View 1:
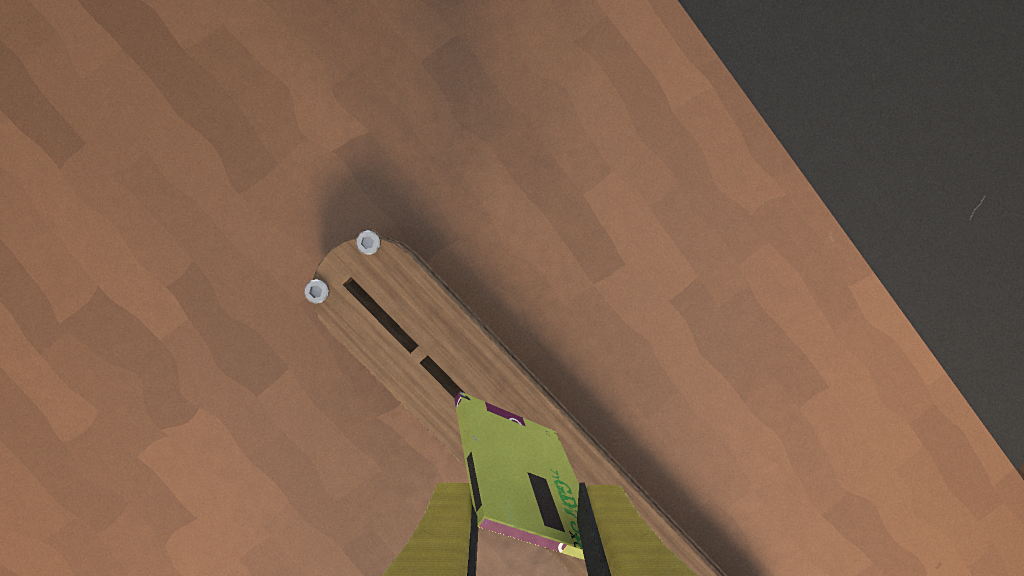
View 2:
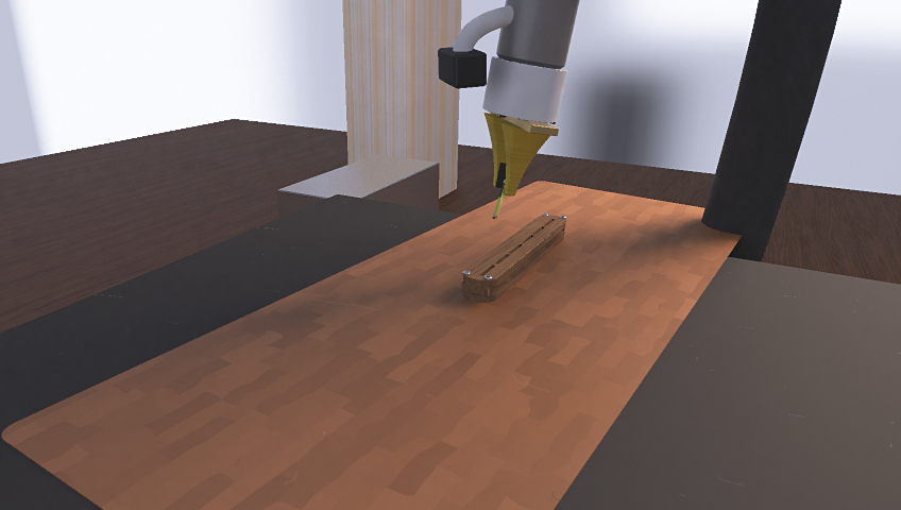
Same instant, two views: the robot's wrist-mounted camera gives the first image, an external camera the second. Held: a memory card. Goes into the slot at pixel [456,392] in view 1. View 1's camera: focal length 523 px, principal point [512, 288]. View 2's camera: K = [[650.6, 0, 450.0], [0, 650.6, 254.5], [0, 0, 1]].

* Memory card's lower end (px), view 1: [506, 415]
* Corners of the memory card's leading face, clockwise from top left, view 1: [459, 390], [555, 430], [550, 438], [454, 398]
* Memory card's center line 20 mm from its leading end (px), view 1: [529, 485]
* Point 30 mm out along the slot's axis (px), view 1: [449, 430]
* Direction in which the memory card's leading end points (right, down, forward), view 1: [-0.20, -0.39, 0.90]
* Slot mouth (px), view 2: [502, 259]
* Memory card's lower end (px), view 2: [494, 218]
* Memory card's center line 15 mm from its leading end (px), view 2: [500, 201]
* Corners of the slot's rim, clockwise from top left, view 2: [494, 263], [506, 254], [510, 254], [497, 264]
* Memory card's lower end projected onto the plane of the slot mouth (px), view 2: [493, 254]
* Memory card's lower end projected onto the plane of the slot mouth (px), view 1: [501, 379]
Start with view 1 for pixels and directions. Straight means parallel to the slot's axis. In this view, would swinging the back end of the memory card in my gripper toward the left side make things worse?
No
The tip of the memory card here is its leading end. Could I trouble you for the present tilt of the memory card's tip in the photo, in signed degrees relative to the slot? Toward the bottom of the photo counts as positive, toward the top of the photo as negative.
-19°
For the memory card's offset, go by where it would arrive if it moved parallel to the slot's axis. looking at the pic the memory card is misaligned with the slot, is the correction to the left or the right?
to the left
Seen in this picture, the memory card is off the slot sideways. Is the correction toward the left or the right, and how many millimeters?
Toward the left, 11.9 mm
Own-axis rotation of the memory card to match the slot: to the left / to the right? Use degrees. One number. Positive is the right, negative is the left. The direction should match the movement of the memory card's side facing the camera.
16
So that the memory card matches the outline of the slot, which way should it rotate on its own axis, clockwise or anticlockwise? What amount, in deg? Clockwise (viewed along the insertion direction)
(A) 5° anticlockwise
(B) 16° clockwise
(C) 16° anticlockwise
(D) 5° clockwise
B
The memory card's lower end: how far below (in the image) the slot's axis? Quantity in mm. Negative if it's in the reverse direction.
-3.4
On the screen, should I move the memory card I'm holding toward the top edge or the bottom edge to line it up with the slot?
bottom
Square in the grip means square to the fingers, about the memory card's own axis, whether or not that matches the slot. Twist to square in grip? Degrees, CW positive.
-31°
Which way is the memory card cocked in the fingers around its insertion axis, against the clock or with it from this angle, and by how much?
With the clock, 31°
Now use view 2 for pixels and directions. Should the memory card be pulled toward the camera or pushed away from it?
pulled
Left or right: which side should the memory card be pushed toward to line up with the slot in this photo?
right
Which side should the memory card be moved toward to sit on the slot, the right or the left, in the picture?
right
